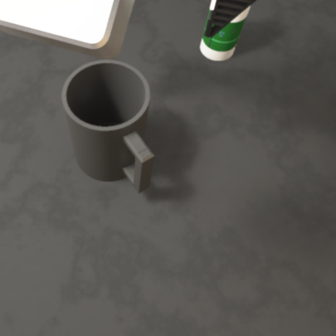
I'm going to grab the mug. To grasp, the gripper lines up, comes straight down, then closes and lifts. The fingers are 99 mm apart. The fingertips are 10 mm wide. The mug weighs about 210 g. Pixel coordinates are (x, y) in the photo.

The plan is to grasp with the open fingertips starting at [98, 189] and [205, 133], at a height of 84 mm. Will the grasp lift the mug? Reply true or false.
false
